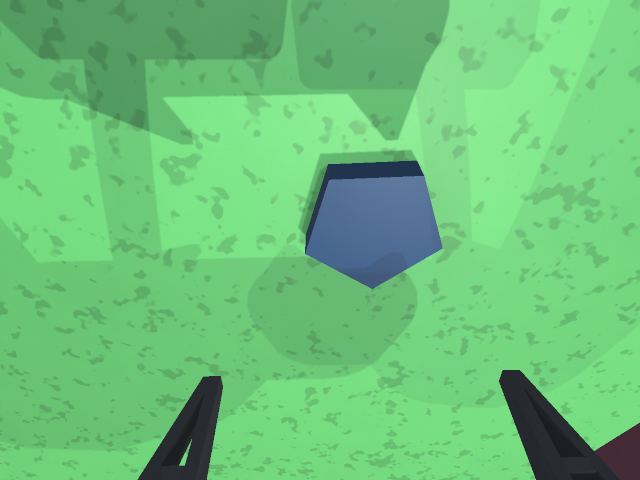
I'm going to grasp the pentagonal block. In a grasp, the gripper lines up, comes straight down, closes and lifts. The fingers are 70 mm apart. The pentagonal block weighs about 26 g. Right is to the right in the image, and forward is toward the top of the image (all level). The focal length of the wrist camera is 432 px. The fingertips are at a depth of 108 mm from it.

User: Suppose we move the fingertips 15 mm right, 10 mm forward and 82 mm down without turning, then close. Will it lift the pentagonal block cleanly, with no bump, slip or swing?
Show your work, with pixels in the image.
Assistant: Open fingertips: (292, 191) and (470, 188)
Their height above the table: 7 mm
Way in: clear.
The fingers overlap it by 6 mm from their tips.
Width at the pads: 41 mm
Once gripped, the pads press on it about 20° from head-on.
Weight: about 26 g
Center of mass: (372, 223), 16 mm horizontally from the middle of where it's gripped
The pads can hold that.
Answer: Yes

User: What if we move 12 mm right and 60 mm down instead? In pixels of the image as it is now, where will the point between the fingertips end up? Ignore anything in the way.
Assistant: (379, 241)
